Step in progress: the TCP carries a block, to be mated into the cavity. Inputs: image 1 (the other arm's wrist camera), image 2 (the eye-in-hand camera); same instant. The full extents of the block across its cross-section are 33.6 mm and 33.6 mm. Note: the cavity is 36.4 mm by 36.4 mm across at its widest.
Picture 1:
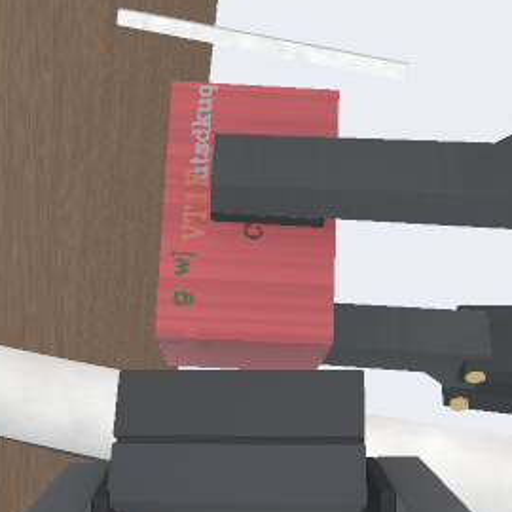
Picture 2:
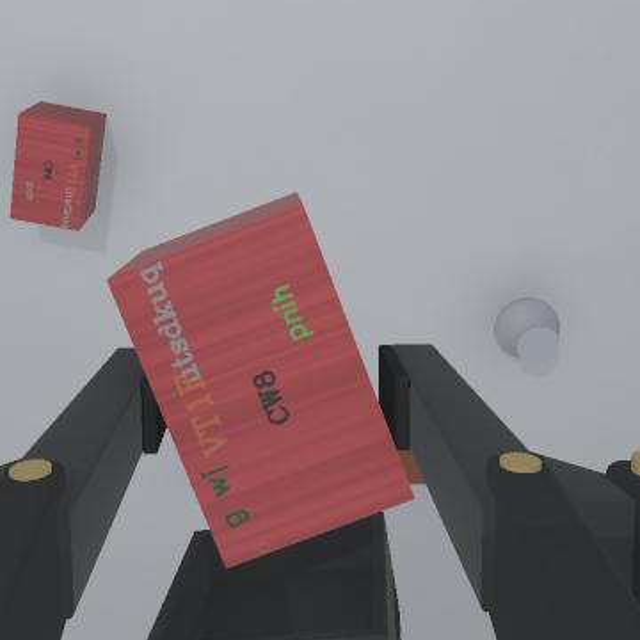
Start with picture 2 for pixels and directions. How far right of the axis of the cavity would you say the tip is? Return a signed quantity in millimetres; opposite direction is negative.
10.0

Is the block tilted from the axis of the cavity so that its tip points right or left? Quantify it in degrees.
11° right

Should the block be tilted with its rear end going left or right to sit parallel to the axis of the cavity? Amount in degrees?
11° right

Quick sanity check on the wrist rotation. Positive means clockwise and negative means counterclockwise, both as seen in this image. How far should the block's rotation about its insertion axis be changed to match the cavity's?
7°

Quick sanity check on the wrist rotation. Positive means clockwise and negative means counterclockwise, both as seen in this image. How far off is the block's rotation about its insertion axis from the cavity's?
-7°

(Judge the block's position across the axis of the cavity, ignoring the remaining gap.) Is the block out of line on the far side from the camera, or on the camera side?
On the far side from the camera, 1.4 mm.
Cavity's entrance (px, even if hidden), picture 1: (251, 407)
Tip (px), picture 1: (242, 356)
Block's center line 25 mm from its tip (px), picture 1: (248, 241)
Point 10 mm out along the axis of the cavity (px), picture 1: (253, 358)
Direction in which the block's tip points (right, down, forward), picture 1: [-0.04, 0.98, -0.20]
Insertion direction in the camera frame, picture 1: [-0.03, 0.92, -0.39]
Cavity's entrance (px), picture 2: (275, 574)
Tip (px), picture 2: (315, 489)
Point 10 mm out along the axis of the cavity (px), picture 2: (266, 524)
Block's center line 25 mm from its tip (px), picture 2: (267, 368)
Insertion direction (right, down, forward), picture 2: [0.16, 0.98, 0.11]
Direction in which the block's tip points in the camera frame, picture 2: [0.36, 0.93, 0.11]
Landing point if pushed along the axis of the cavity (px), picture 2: (327, 560)
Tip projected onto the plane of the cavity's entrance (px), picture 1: (240, 422)

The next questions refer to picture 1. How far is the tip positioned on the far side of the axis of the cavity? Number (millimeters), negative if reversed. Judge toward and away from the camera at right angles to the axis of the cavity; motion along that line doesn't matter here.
9.9

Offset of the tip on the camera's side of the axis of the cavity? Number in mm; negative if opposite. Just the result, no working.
-9.9

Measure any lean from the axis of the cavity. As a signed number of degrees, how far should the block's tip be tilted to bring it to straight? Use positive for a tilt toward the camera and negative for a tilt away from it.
+11°

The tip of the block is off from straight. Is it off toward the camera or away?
away
